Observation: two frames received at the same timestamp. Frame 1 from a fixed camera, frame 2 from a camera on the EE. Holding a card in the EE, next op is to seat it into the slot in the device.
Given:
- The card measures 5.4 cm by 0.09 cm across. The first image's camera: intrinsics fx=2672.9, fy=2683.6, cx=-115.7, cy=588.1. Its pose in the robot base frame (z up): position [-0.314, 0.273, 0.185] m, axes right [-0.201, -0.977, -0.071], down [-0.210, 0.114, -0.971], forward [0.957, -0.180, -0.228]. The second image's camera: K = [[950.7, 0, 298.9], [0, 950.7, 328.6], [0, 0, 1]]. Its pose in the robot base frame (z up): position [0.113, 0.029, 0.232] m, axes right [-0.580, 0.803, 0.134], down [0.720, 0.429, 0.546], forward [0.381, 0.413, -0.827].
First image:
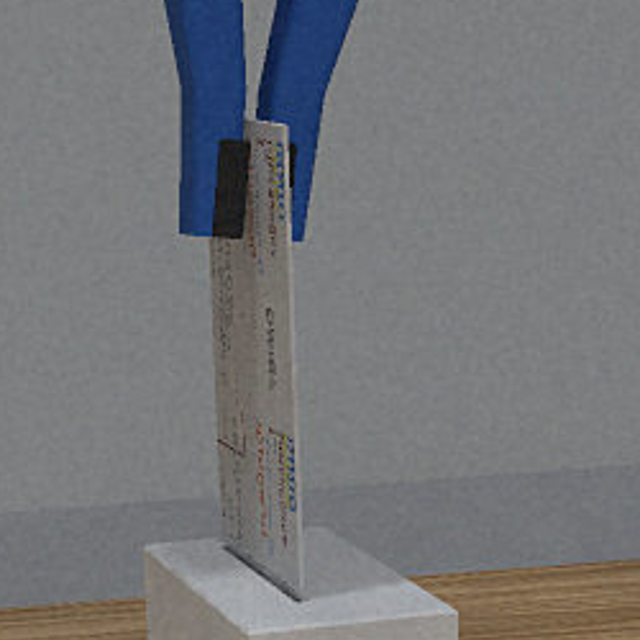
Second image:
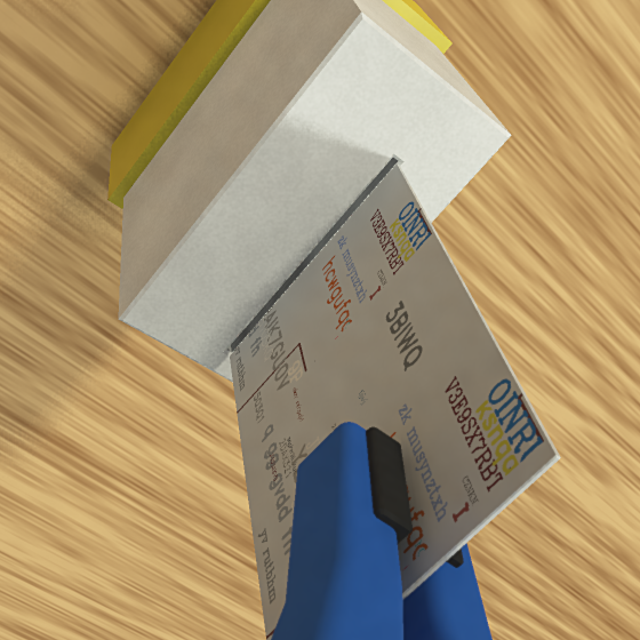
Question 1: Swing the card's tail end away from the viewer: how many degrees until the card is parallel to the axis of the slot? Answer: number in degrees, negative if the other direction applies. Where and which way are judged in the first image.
0

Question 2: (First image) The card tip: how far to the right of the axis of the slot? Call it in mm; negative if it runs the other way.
0.1

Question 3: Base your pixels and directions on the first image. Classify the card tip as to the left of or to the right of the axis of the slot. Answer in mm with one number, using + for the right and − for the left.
0.1

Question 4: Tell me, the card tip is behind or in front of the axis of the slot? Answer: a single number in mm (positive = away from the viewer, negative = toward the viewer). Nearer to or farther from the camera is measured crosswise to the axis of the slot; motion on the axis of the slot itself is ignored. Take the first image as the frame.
-0.2

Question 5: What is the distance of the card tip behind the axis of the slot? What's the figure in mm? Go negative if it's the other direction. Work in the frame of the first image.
-0.2
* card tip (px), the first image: (260, 561)
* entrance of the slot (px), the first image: (260, 570)
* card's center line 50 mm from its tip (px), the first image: (250, 307)
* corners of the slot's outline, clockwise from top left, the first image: (221, 544), (227, 543), (304, 599), (297, 600)
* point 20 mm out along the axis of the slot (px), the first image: (256, 470)
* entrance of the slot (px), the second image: (308, 261)
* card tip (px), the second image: (310, 265)
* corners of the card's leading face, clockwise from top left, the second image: (391, 168), (395, 171), (236, 353), (233, 351)
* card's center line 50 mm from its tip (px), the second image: (355, 418)
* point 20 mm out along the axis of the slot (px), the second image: (323, 313)
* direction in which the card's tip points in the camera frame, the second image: [-0.13, -0.54, 0.83]
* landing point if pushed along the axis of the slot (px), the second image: (309, 260)
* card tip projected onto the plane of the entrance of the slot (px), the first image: (261, 570)
